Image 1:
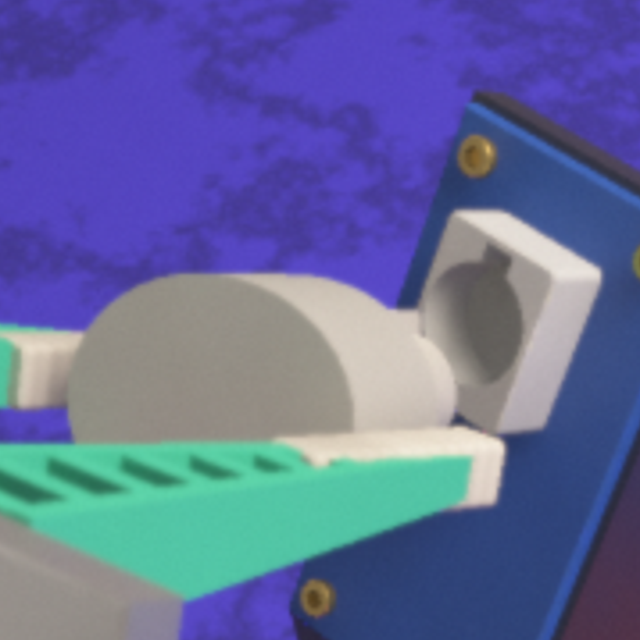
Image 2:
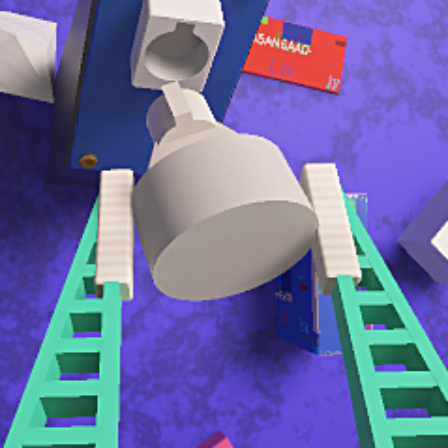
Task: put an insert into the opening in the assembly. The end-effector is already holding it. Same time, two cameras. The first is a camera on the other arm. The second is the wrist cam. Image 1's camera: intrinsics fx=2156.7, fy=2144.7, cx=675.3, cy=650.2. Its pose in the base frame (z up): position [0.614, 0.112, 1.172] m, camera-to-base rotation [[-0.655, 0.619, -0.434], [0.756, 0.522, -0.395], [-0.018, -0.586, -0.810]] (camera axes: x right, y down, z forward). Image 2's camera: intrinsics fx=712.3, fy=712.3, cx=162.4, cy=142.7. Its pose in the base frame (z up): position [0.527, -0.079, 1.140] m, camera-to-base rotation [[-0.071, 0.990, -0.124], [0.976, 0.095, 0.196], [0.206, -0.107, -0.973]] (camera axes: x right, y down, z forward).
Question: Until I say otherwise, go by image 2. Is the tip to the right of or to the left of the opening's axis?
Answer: left
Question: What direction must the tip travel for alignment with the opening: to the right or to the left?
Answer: right
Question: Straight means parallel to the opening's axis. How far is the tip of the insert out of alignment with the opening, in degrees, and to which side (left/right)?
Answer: 12 degrees, left
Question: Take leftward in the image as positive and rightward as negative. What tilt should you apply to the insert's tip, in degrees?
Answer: -12°
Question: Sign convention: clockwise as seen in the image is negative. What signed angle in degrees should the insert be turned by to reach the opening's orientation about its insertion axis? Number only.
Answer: -22
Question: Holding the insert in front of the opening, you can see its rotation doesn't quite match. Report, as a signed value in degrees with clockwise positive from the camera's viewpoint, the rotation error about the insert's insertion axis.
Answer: -22 degrees
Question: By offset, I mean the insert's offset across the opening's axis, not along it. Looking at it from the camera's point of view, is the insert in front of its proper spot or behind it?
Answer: behind
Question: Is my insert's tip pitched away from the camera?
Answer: Yes.
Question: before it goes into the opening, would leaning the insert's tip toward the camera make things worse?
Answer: no
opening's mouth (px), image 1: [472, 324]
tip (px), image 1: [402, 393]
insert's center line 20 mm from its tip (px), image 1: [324, 399]
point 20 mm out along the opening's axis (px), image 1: [372, 329]
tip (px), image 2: [176, 112]
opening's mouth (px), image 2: [176, 56]
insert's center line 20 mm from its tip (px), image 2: [199, 167]
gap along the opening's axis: 11.0 mm
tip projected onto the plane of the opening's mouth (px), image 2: [172, 83]
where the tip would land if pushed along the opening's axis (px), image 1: [456, 388]
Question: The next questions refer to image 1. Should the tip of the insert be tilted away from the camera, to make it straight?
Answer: No
